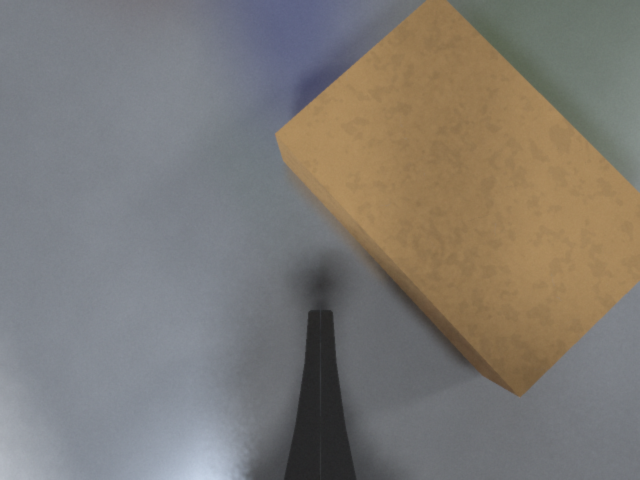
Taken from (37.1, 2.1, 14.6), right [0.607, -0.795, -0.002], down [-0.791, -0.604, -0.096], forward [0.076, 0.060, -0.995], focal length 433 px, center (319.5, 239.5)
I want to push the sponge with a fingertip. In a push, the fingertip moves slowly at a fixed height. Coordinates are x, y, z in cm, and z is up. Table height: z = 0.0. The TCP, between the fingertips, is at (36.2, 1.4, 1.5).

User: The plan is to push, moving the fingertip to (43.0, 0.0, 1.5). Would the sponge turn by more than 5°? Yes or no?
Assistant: No
